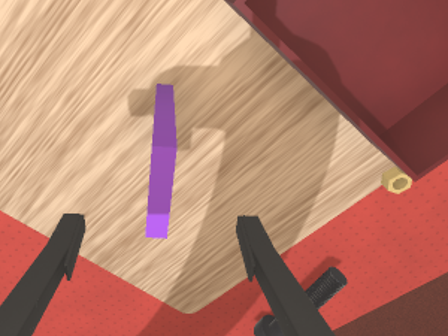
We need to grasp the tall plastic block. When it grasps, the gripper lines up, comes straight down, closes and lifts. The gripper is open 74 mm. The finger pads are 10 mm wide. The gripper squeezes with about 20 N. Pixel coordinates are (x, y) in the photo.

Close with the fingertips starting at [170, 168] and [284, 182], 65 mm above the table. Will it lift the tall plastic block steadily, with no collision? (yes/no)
no
